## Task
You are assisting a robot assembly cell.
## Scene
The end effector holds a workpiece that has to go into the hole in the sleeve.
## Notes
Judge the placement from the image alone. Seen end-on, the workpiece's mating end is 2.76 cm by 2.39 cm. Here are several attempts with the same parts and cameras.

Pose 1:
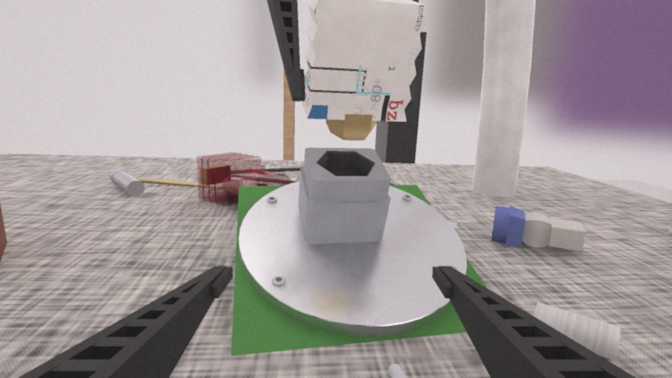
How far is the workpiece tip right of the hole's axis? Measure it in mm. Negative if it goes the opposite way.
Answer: 0.0
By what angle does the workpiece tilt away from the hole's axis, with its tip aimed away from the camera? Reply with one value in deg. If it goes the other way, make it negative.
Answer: 0.0
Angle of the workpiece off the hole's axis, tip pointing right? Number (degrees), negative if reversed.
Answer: 0.0
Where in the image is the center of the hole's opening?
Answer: (346, 162)
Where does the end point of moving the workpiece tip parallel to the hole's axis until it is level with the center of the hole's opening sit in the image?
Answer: (346, 162)
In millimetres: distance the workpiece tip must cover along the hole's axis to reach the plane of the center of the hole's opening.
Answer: 18.1 mm

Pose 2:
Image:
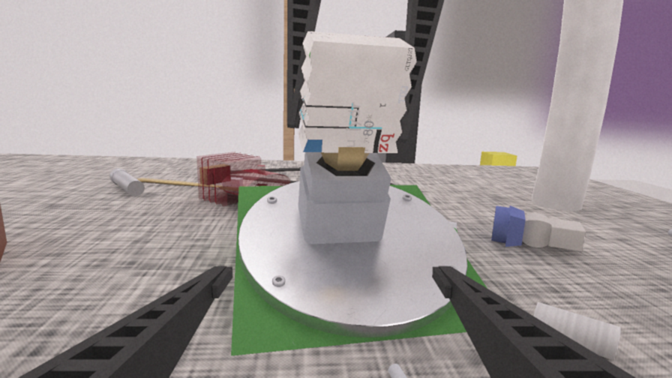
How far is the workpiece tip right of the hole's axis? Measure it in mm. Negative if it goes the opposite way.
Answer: -1.1
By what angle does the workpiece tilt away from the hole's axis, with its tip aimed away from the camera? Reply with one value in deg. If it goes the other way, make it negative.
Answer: 0.0
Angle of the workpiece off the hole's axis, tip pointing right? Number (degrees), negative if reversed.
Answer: 0.0
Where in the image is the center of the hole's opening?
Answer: (346, 162)
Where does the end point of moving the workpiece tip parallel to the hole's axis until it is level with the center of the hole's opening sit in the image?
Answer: (344, 162)
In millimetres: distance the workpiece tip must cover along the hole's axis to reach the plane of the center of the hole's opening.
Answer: 0.1 mm

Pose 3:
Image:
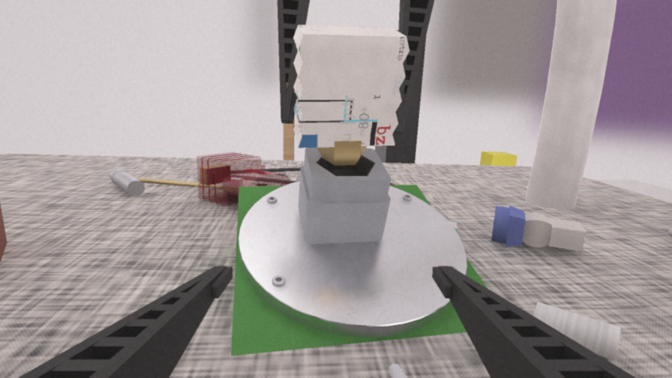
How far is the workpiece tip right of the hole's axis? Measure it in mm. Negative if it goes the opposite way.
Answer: -2.9
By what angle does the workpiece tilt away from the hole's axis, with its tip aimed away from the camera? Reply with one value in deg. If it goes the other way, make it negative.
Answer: 0.5
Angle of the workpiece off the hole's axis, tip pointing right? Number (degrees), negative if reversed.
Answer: 2.5
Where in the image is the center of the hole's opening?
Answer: (346, 162)
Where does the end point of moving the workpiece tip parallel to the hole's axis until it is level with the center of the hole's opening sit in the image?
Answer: (340, 163)
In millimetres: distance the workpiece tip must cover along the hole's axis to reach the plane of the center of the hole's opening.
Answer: 3.8 mm

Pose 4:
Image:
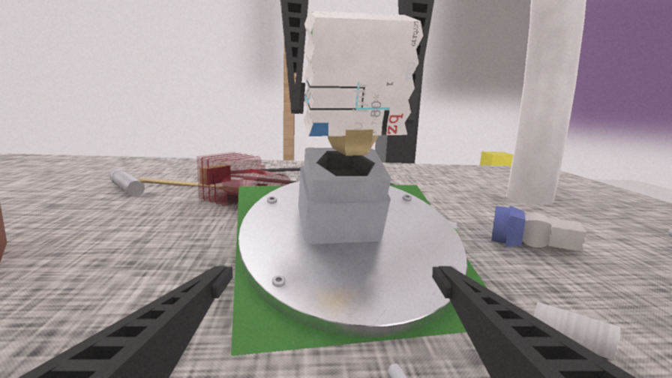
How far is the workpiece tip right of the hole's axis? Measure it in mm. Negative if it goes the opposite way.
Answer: 2.1
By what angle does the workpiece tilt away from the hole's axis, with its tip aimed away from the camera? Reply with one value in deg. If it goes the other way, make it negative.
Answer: -0.8
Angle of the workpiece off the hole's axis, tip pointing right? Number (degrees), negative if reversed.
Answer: 2.7
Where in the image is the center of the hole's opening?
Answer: (346, 162)
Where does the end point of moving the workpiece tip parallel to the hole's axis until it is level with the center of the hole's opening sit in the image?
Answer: (349, 165)
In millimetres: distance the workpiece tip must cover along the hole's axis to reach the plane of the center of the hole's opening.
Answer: 10.6 mm

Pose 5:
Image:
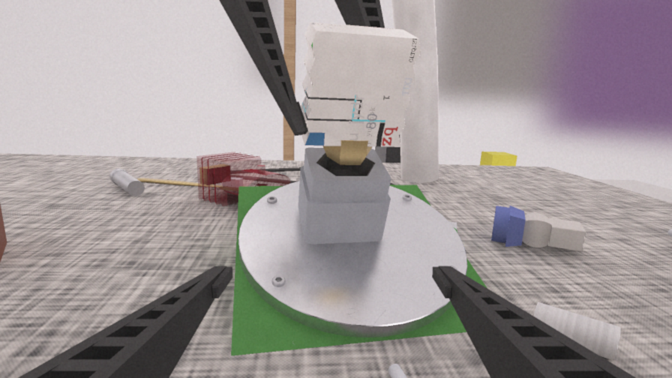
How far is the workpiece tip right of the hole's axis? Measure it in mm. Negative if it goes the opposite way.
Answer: -0.2
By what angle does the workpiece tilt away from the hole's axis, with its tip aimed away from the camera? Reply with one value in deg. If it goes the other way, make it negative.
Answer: 0.0
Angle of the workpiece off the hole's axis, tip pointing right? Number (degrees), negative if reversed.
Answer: 0.0
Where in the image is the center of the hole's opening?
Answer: (346, 162)
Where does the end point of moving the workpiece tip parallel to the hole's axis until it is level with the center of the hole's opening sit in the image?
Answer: (345, 163)
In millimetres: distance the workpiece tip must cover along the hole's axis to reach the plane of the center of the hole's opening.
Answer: 4.6 mm
